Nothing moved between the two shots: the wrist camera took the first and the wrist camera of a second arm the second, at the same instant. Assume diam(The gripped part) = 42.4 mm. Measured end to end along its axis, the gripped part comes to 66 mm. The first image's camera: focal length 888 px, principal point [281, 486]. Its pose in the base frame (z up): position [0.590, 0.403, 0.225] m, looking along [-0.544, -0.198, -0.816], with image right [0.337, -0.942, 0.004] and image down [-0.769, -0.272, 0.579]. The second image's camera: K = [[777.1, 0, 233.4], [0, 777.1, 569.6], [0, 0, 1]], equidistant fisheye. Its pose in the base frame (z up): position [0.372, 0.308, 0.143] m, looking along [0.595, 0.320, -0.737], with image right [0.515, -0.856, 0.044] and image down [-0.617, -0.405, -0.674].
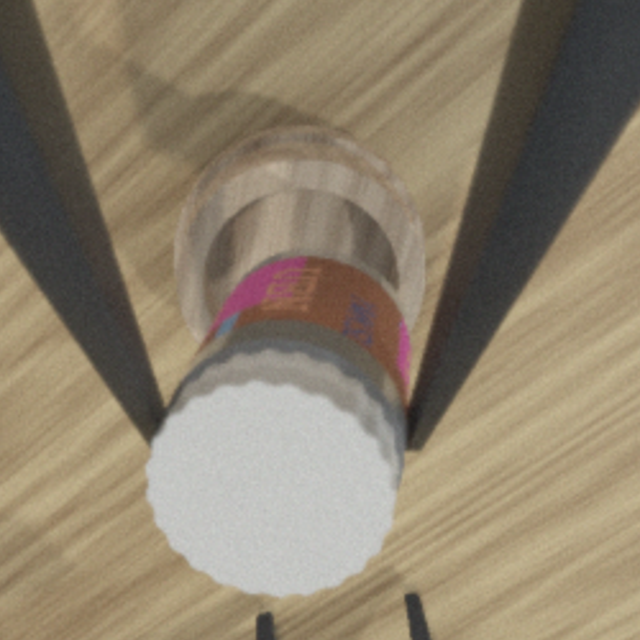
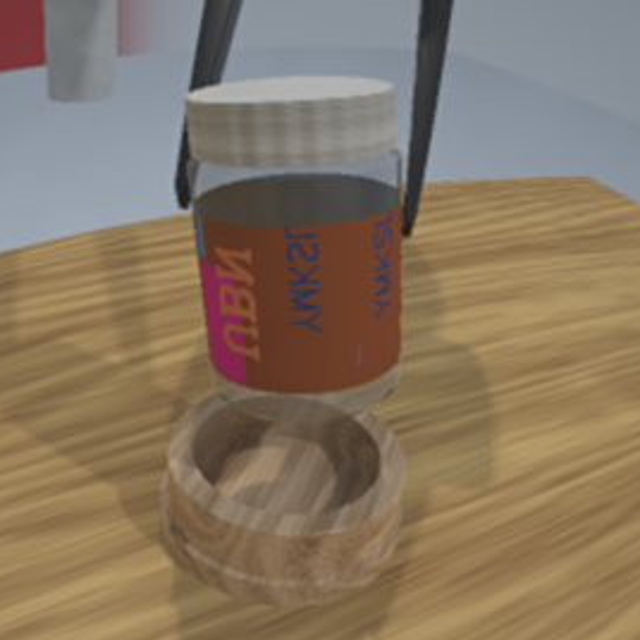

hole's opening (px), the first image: [300, 287]
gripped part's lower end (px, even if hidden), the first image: [315, 339]
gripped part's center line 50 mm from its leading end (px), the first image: [282, 448]
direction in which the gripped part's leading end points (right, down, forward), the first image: [0.14, -0.52, 0.84]
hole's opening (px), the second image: [287, 449]
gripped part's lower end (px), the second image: [306, 379]
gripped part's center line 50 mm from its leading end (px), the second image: [294, 164]
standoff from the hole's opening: 2.31 cm
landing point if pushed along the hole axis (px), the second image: [296, 457]
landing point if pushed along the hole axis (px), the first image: [311, 297]
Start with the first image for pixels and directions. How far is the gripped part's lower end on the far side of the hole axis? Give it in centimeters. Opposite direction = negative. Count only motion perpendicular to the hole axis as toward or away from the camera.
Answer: +0.28
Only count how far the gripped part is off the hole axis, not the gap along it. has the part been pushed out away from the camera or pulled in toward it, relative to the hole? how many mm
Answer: pushed out away from the camera, 2.8 mm
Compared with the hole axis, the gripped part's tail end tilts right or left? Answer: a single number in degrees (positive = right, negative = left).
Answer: -8.3
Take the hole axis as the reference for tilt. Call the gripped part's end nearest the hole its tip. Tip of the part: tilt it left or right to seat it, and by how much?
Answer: Left by 8.3°
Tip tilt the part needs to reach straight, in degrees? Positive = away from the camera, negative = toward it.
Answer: -4.4°
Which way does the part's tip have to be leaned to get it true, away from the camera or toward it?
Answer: Toward
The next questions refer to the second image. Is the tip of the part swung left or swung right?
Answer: It's swung right.
